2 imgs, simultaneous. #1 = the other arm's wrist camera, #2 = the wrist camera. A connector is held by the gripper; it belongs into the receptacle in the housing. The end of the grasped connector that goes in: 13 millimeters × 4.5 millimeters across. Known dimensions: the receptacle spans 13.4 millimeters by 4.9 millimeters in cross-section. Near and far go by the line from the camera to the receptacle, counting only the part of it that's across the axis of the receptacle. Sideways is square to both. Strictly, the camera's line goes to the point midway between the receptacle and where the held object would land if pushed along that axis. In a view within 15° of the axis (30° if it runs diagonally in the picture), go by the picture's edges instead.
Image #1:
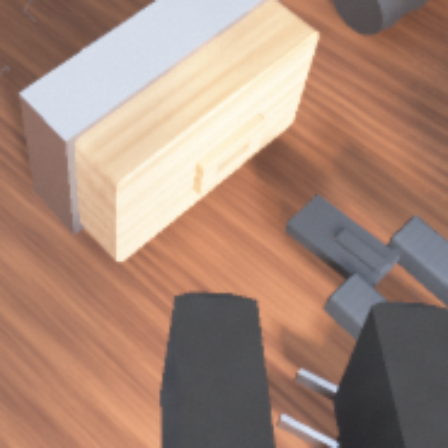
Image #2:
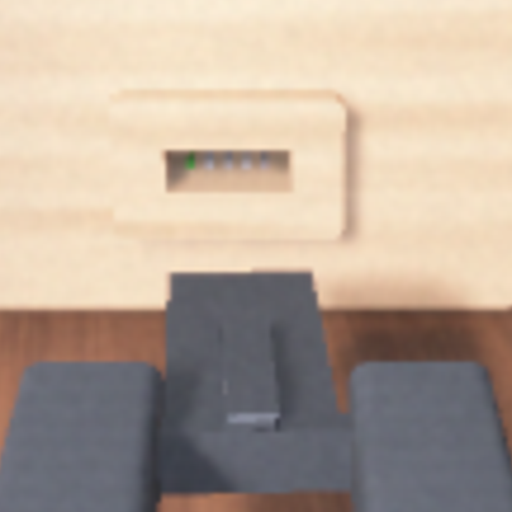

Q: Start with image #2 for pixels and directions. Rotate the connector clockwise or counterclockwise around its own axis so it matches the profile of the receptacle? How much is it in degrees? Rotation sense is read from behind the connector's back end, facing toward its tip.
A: 0°
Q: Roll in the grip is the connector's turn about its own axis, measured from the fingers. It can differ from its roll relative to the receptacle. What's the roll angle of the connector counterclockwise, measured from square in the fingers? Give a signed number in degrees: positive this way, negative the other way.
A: 0
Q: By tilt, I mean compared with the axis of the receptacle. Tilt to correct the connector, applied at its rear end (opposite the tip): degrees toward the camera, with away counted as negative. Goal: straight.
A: -5°
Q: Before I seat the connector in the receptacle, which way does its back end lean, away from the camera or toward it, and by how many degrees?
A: Toward the camera, by 5 degrees.
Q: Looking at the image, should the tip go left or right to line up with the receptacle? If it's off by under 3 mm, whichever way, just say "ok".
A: ok
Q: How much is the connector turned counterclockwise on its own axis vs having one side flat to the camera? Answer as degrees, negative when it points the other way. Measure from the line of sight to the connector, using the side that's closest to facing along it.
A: -4
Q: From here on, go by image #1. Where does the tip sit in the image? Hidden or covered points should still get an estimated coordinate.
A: (300, 212)
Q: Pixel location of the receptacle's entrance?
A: (233, 157)
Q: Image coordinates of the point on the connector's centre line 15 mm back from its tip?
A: (346, 247)
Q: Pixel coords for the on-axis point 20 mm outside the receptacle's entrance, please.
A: (285, 205)
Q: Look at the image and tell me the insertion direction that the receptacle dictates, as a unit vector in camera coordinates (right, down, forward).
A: [-0.65, -0.60, 0.47]
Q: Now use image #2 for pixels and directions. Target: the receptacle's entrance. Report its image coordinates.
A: (227, 171)
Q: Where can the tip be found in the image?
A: (240, 292)
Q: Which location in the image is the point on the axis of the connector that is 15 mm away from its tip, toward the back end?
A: (246, 379)
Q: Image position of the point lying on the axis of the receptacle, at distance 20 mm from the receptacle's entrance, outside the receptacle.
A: (223, 269)
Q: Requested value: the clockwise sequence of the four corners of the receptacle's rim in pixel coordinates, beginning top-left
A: (164, 150), (290, 150), (290, 192), (165, 192)
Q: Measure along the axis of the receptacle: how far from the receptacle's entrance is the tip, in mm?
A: 24.0 mm
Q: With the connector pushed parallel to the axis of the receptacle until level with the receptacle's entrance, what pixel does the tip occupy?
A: (242, 172)
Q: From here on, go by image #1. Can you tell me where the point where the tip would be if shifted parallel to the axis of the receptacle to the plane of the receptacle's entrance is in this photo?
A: (237, 154)
